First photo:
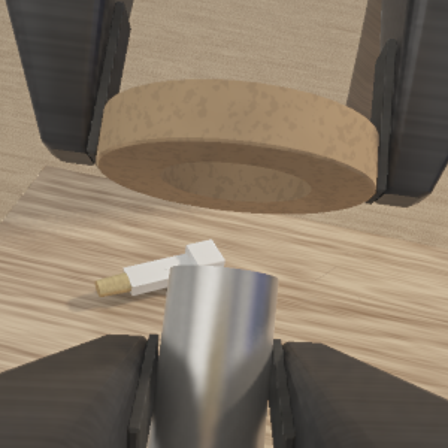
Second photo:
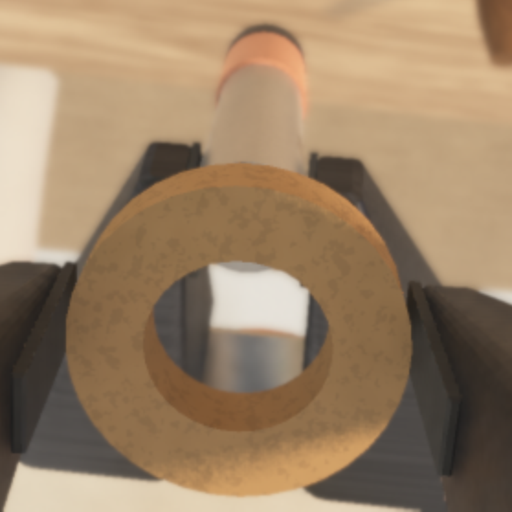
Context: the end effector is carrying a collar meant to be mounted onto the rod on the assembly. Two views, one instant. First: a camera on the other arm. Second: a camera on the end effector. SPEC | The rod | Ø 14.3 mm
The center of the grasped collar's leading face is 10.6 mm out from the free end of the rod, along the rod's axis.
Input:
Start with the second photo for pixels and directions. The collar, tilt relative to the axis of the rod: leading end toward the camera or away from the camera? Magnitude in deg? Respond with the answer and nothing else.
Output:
0 deg

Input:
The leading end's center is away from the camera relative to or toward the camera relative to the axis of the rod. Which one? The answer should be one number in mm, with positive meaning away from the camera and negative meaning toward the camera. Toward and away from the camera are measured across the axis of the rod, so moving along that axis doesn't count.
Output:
6.7

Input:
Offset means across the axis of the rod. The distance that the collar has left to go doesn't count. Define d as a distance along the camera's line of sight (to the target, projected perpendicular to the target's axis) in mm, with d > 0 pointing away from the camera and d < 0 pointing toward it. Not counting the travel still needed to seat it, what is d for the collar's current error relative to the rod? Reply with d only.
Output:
6.7
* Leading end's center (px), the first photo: (235, 183)
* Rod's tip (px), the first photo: (224, 274)
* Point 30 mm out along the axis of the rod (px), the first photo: (247, 62)
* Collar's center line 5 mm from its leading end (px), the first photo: (239, 146)
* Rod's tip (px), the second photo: (248, 218)
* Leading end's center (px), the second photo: (241, 314)
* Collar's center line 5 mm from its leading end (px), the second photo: (238, 339)
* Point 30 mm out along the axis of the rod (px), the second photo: (232, 359)
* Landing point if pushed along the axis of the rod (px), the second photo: (246, 270)
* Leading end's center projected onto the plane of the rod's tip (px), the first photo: (226, 267)
